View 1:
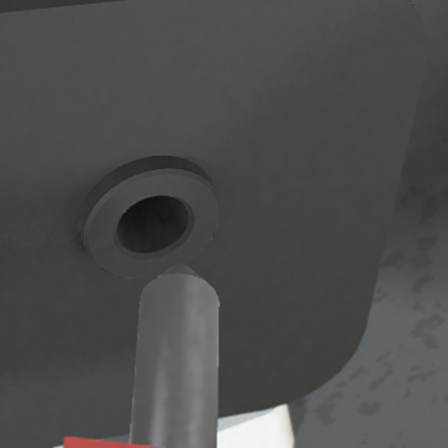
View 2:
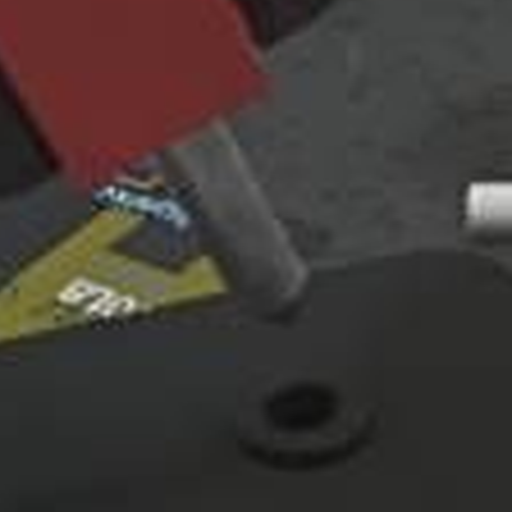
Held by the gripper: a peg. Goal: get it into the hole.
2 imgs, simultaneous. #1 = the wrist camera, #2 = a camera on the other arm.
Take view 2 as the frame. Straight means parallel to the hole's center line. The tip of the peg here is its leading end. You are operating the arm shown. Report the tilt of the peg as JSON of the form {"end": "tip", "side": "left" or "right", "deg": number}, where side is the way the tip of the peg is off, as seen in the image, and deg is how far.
{"end": "tip", "side": "right", "deg": 19}
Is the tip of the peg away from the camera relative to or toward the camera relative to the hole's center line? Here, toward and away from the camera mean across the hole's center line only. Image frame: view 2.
away
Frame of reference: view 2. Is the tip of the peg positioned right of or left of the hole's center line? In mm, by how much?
left, 0.5 mm
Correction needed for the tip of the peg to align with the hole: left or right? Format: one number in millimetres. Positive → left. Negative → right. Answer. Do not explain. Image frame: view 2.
-0.5
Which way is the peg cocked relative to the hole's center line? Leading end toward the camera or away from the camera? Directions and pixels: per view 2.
away
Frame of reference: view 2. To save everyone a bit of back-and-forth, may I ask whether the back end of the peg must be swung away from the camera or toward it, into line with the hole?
Away
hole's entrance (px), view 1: (154, 227)
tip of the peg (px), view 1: (180, 269)
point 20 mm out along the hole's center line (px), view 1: (216, 368)
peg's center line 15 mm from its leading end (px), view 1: (175, 385)
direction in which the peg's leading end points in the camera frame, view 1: [0.08, -0.60, 0.80]
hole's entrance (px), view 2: (301, 404)
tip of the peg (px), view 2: (288, 321)
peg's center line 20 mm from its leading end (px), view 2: (203, 170)
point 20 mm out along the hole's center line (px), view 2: (285, 236)
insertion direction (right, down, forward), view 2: [0.13, 0.73, 0.67]
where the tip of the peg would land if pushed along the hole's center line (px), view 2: (295, 392)
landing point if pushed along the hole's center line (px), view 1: (154, 211)
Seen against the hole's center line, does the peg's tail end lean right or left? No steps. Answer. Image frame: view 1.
left
